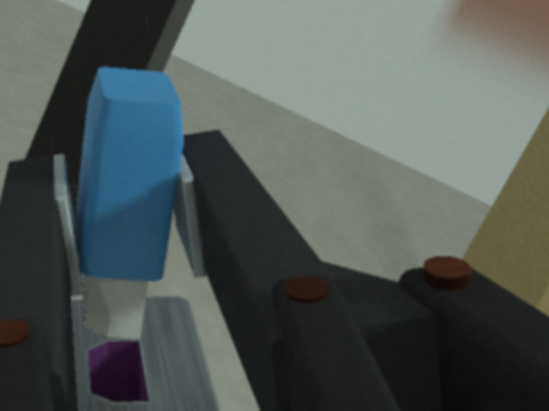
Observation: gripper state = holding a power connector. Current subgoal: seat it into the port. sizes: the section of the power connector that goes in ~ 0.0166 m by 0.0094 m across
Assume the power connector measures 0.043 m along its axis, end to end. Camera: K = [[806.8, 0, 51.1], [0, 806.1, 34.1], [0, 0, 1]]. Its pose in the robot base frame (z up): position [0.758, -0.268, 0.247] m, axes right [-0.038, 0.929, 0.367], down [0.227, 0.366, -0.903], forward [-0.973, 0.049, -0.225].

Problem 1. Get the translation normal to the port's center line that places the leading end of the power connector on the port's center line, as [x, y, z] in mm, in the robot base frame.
[3.2, 1.0, 0.4]
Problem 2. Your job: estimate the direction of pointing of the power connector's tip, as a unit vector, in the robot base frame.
[-0.04, 0.28, -0.96]
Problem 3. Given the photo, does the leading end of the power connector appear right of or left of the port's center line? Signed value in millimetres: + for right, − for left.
-1.1
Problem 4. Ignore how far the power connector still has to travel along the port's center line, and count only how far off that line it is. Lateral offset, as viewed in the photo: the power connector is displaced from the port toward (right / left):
Left
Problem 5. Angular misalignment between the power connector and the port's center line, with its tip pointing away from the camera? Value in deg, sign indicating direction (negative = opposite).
+1
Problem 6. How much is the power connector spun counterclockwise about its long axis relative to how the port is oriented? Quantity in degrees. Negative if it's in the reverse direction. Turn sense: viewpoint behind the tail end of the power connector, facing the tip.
+1
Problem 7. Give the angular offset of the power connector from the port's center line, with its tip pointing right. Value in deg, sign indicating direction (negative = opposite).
-8
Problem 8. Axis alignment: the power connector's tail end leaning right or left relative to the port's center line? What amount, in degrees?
Right, 8°
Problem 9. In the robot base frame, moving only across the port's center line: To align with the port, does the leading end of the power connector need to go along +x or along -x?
+x
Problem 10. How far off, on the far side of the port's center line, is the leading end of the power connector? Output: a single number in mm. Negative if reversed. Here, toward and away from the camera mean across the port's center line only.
+3.2
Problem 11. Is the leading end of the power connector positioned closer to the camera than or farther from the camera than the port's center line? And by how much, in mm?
Farther, 3.2 mm
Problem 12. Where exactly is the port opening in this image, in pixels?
[116, 370]
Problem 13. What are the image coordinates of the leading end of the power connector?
[108, 309]
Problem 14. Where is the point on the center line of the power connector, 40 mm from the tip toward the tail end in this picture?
[135, 102]
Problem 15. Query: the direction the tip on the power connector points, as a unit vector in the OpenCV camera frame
[-0.09, 0.96, 0.27]
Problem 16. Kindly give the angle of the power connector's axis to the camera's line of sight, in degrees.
56°
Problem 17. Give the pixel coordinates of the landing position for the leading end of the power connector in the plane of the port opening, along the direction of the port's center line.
[110, 359]
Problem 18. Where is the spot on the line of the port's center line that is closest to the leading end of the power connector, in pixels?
[115, 319]
